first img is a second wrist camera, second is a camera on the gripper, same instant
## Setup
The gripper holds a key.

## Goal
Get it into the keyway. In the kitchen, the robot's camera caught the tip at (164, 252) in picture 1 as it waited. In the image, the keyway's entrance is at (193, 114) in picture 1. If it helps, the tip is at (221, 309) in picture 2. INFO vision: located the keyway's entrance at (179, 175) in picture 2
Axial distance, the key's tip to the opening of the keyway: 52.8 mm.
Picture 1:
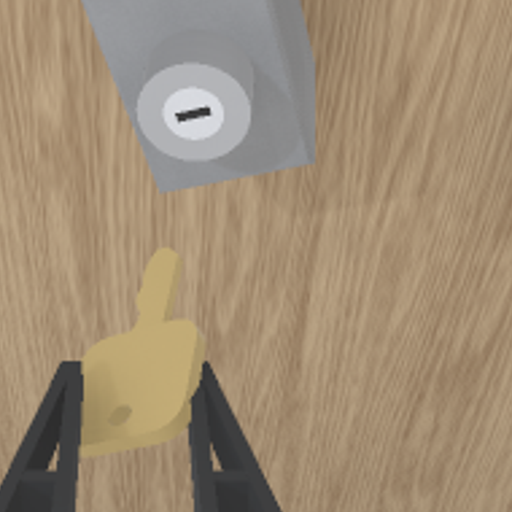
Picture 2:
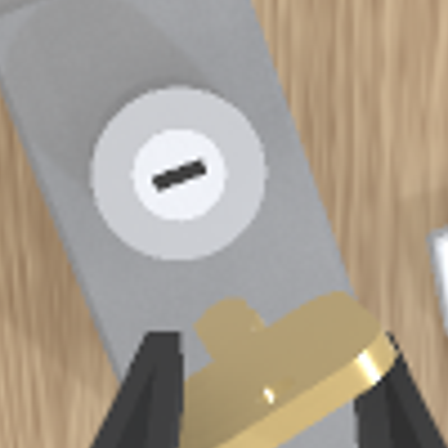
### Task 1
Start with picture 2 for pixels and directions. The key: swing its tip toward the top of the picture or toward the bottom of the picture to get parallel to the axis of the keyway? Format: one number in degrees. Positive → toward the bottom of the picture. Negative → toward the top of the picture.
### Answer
-1

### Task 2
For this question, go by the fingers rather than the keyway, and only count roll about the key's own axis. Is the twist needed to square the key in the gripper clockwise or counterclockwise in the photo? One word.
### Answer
clockwise

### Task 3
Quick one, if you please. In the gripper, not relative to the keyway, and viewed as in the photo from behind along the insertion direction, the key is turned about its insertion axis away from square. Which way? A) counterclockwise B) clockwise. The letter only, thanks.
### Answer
A

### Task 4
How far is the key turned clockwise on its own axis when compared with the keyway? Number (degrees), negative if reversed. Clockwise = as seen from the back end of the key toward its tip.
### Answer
-11

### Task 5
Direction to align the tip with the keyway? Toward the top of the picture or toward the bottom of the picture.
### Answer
up

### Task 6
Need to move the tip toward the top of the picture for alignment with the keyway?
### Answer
yes
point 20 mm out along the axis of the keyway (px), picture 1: (184, 170)
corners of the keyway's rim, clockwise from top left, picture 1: (174, 113), (209, 106), (212, 114), (178, 122)
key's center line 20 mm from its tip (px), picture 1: (145, 333)
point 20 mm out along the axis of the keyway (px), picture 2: (190, 200)
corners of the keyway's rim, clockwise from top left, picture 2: (151, 177), (201, 158), (207, 173), (156, 192)
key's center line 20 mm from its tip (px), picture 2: (250, 353)
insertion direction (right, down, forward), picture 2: [-0.13, -0.25, 0.96]
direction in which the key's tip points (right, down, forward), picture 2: [-0.18, -0.23, 0.96]
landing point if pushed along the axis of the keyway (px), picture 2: (184, 220)
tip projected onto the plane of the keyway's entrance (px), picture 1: (191, 87)

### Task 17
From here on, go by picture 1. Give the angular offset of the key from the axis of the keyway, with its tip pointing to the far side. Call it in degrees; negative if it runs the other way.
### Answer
-1

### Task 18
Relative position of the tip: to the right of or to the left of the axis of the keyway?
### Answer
left

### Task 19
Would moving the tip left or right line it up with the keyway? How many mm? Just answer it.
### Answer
right, 1 mm
